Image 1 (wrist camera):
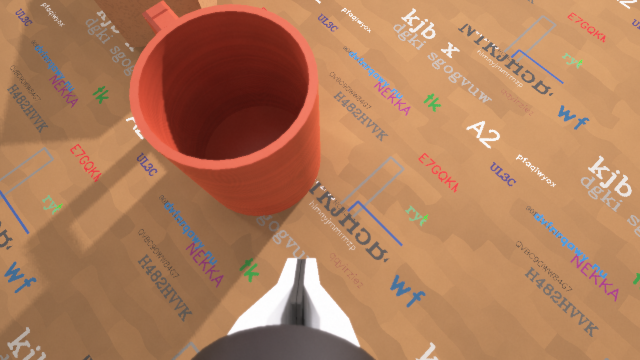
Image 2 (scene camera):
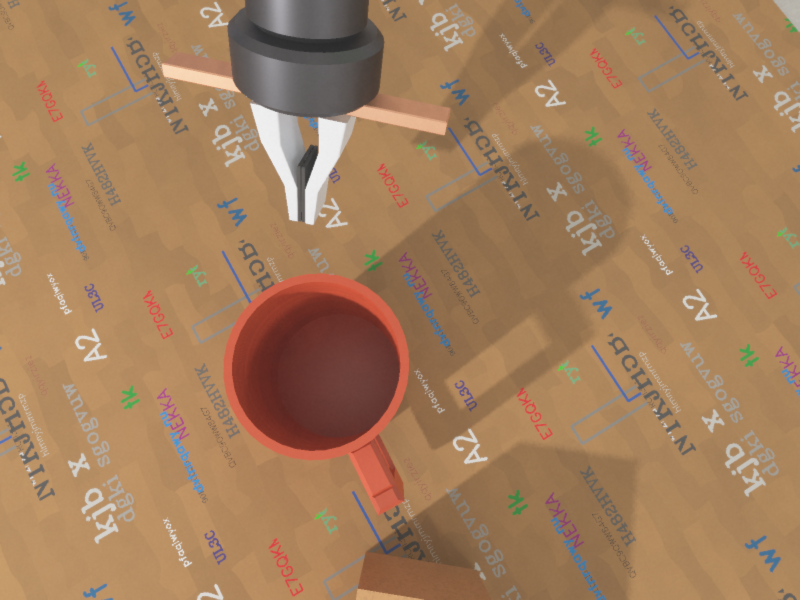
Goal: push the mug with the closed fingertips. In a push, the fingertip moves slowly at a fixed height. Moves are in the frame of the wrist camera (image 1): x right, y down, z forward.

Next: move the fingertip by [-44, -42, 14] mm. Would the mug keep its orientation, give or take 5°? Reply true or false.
false

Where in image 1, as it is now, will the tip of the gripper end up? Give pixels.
[210, 182]

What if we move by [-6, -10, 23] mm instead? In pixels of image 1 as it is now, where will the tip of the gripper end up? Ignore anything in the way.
[292, 246]

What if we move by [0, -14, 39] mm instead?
[305, 233]

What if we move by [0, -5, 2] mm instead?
[302, 267]

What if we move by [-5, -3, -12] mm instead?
[288, 278]

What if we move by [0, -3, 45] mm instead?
[306, 251]

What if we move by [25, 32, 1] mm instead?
[359, 353]

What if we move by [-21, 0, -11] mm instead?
[247, 287]
